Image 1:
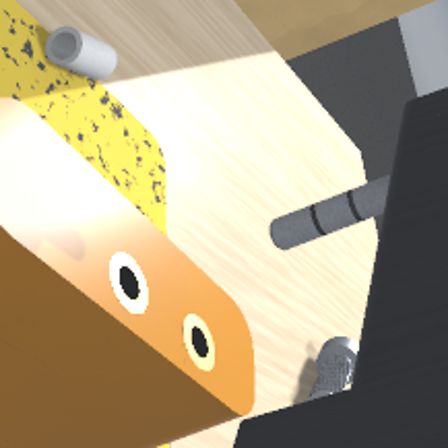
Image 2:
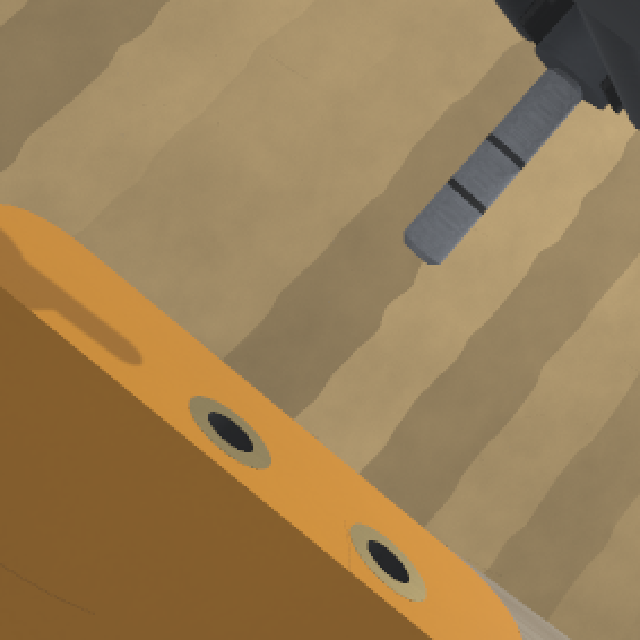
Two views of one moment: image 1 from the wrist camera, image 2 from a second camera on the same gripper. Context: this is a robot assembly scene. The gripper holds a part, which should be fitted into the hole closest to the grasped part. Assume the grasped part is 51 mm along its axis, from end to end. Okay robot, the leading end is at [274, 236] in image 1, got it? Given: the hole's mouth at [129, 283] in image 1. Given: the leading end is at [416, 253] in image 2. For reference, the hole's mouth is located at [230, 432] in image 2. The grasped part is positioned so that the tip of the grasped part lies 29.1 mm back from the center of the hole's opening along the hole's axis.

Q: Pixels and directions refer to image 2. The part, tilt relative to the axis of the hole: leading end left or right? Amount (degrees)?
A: 0 degrees
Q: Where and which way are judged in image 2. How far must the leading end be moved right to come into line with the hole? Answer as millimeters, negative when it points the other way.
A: -3
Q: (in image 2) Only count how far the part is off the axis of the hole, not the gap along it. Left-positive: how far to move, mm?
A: 3 mm
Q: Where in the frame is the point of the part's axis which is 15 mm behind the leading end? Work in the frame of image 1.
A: [347, 209]
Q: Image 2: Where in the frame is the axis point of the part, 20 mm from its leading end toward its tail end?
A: [520, 134]
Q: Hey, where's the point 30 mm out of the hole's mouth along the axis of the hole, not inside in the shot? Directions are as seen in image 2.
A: [405, 233]
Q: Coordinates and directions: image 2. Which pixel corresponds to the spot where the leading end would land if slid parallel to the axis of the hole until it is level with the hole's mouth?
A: [248, 446]
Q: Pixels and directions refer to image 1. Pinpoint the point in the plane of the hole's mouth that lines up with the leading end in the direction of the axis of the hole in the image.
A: [137, 288]
